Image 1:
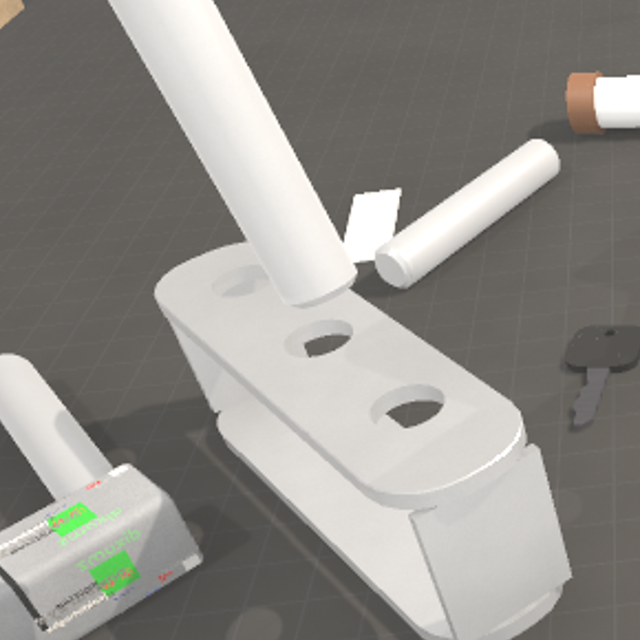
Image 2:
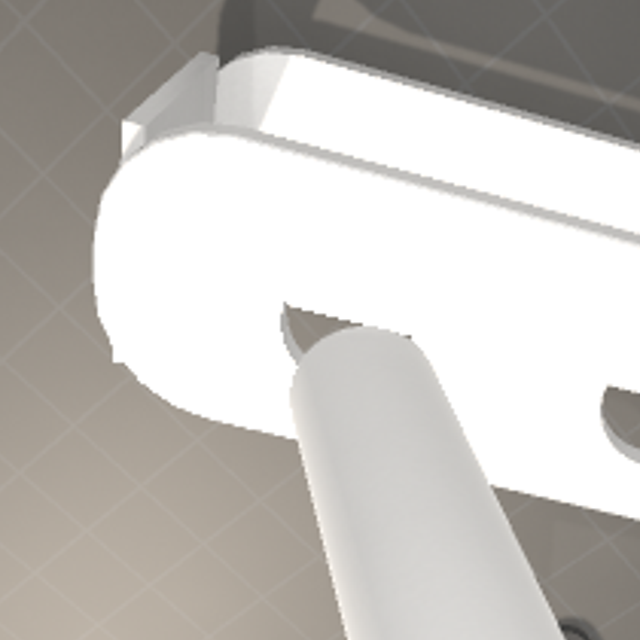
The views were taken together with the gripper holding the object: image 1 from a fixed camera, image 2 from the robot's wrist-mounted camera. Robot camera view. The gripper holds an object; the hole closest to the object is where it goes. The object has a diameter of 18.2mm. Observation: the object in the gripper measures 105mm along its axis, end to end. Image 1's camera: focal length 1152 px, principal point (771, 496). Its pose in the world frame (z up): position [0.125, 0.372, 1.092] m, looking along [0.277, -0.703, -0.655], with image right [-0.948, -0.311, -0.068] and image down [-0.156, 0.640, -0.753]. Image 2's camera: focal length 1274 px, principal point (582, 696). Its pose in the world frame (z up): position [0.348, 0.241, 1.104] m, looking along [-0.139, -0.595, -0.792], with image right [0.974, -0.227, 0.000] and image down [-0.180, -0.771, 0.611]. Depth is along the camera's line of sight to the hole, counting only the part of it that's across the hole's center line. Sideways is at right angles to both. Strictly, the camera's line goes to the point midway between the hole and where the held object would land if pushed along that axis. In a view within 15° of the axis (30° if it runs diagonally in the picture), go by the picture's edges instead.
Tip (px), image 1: (325, 294)
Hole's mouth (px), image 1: (407, 406)
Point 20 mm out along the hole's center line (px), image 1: (384, 340)
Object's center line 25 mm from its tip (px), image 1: (269, 194)
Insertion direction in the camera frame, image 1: [0.07, 0.75, 0.65]
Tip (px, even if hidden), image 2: (363, 392)
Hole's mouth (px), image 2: (345, 331)
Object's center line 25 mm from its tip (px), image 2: (397, 486)
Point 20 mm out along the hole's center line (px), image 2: (324, 389)
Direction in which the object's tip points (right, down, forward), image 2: [-0.28, -0.59, 0.76]
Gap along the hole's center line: 34.2 mm
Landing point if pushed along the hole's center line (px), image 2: (395, 291)
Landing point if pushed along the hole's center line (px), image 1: (368, 410)
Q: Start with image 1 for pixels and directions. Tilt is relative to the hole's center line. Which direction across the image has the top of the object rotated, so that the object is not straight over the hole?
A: Left
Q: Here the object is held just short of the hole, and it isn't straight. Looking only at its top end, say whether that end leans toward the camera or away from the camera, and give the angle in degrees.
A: Away from the camera, 14°
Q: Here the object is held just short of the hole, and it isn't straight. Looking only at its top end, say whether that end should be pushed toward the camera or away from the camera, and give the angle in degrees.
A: Toward the camera, 14°
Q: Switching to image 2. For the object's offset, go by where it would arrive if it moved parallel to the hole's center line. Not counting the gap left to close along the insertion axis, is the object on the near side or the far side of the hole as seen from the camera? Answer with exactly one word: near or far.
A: near
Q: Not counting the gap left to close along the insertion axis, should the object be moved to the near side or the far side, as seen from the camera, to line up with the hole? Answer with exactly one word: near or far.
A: far
